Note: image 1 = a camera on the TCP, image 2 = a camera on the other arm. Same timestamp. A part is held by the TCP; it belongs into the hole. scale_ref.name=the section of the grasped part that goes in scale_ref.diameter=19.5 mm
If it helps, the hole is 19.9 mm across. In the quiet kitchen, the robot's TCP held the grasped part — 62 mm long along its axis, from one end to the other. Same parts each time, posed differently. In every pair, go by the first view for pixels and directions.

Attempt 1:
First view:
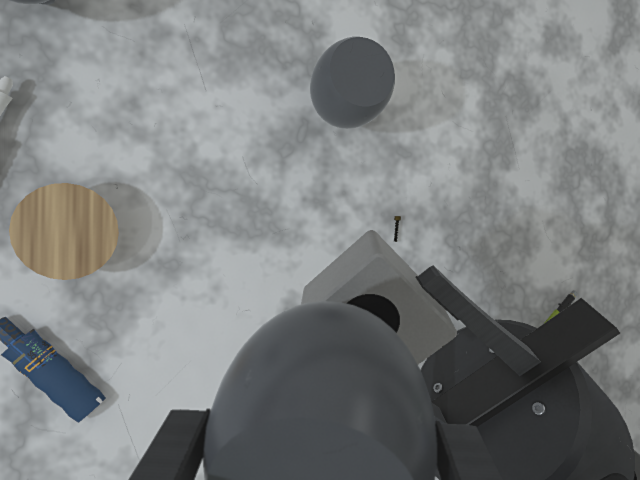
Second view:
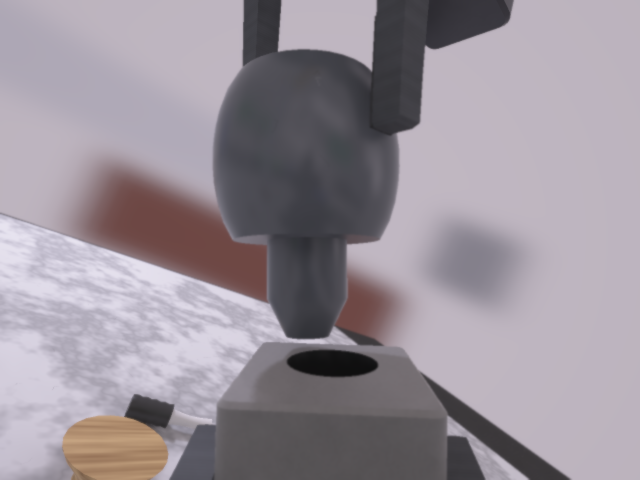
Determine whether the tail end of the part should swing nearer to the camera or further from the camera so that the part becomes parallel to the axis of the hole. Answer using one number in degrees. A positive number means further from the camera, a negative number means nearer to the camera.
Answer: 2

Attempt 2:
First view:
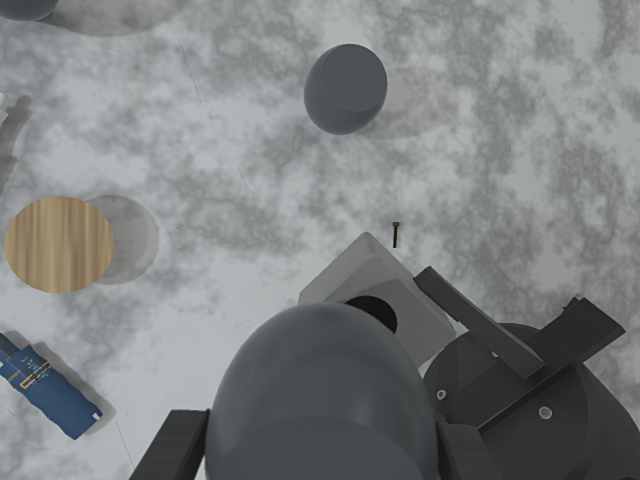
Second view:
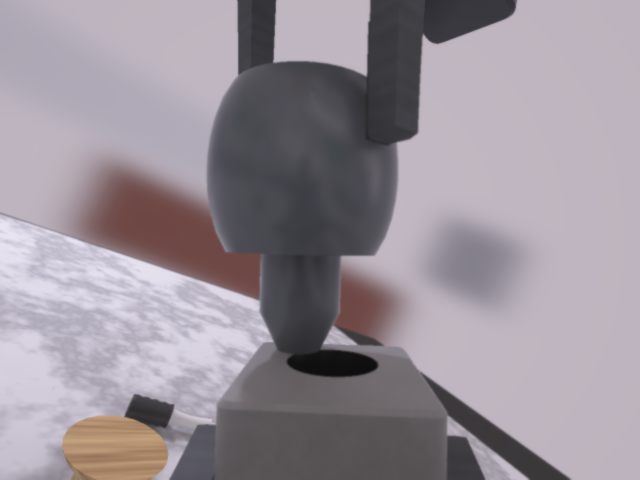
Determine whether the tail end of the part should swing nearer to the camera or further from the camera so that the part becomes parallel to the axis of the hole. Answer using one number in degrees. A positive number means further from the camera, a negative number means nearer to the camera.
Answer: 0
